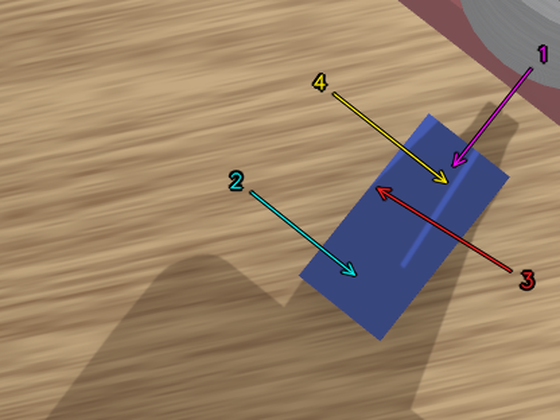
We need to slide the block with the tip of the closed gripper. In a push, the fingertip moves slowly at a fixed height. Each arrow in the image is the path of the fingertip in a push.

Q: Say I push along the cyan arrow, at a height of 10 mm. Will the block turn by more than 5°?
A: Yes
